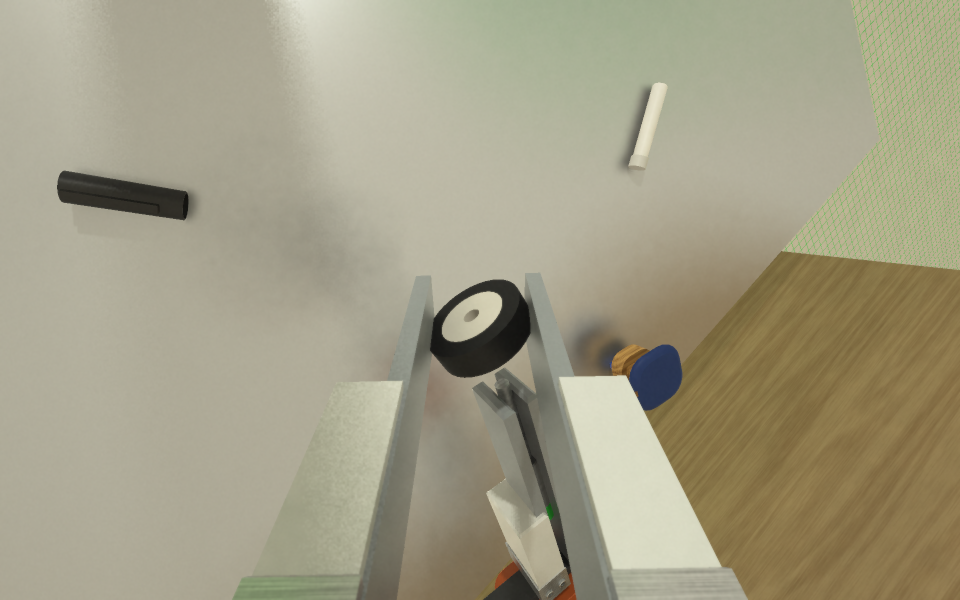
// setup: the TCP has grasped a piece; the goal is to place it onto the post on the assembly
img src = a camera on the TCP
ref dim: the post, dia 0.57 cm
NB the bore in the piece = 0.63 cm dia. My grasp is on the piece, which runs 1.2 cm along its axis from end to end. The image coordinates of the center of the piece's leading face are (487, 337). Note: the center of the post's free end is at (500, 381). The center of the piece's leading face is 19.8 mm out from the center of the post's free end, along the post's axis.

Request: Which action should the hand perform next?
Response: Tilt the piece's rear end 14 degrees right, pivoting on its leading end. Move the piece 2.2 mm closer to the camera. Then guide it straight on.
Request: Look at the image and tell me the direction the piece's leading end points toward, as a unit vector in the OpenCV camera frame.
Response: [0.49, 0.71, 0.50]
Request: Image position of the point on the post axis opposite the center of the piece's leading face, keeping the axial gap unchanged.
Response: (487, 341)
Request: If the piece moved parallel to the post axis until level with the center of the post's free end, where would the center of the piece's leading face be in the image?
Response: (500, 377)
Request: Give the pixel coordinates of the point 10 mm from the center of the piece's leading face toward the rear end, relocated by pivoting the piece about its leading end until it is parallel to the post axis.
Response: (479, 315)
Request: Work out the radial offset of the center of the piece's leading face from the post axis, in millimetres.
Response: 2.2 mm
